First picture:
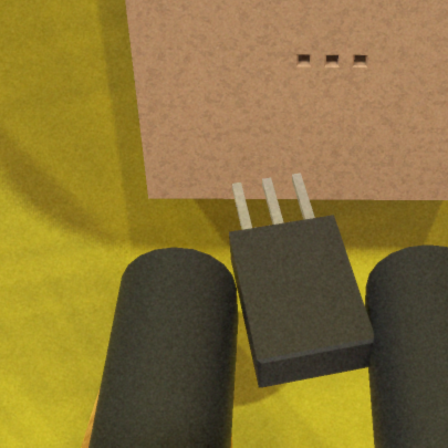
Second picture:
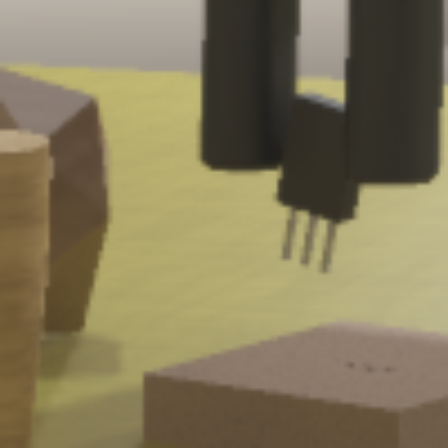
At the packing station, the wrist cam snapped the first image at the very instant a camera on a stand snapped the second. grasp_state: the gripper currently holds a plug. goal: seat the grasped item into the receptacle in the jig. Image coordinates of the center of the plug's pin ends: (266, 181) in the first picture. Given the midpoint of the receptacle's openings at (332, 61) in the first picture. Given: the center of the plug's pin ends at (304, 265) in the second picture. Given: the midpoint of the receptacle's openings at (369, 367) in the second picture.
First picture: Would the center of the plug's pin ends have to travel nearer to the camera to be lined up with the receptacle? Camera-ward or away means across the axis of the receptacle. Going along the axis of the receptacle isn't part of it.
yes
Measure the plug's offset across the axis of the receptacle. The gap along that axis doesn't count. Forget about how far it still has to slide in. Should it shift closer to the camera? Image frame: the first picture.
Yes
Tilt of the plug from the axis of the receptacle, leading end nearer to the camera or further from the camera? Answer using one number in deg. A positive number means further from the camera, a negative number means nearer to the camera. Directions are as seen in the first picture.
-1
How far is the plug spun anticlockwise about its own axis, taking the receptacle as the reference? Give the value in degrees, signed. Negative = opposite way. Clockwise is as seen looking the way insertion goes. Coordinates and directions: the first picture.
1
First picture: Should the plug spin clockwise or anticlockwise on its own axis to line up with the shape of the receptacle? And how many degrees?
clockwise, 1°
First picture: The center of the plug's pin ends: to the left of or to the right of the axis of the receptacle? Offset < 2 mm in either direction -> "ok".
left
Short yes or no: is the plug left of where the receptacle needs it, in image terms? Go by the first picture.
Yes
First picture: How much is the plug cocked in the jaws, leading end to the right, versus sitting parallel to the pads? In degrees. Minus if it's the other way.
-12
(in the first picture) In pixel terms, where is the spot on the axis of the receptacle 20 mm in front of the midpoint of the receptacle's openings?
(337, 169)
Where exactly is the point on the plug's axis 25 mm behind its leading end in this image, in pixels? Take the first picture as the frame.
(315, 358)
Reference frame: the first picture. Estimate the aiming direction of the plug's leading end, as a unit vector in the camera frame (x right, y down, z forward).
[-0.22, -0.64, 0.73]
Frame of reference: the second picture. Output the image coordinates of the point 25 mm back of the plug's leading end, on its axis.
(333, 108)
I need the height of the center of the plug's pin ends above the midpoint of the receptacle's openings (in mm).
15.7 mm
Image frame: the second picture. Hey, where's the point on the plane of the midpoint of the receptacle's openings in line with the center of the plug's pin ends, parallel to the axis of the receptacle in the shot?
(304, 367)
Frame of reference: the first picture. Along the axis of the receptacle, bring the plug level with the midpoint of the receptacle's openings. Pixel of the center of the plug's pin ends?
(269, 97)
